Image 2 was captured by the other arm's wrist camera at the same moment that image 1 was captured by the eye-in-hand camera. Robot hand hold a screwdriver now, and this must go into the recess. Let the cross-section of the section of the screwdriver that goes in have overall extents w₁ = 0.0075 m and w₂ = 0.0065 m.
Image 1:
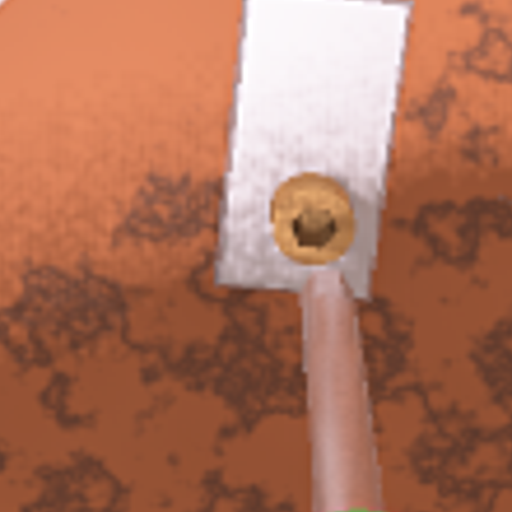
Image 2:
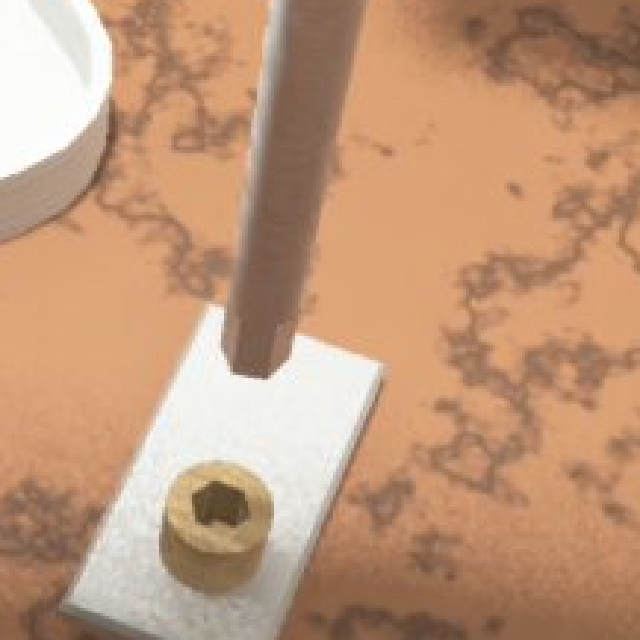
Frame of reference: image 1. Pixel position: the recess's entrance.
(314, 227)
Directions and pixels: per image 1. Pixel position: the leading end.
(326, 290)
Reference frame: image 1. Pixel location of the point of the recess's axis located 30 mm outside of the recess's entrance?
(327, 290)
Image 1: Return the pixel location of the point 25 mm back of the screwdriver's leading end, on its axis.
(334, 364)
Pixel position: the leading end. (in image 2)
(254, 354)
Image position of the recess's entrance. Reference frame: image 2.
(220, 506)
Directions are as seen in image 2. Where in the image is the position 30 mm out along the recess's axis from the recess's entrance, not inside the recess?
(254, 355)
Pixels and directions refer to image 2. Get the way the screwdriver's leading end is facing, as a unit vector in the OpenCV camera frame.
[0.02, 0.43, 0.90]
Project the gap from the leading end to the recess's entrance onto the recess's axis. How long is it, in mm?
30 mm
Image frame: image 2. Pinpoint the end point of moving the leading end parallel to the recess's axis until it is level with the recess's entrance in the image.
(219, 505)
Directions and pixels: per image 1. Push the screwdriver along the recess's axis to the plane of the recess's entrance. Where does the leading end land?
(313, 227)
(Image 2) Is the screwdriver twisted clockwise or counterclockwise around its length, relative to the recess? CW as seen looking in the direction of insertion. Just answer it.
Counterclockwise
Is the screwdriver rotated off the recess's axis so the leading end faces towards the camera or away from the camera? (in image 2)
Away
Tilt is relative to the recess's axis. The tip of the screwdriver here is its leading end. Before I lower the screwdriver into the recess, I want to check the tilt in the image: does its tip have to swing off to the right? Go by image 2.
No
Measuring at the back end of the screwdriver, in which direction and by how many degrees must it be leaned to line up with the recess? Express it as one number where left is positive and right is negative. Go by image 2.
-2°
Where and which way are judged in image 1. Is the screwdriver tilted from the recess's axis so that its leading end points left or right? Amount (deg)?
2° right
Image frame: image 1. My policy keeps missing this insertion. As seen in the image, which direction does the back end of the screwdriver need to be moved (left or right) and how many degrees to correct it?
Right, 2 degrees
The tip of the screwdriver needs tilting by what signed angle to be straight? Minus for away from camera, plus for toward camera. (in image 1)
-2°
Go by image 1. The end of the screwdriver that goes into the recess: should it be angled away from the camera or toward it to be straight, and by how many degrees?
Away from the camera, 2°
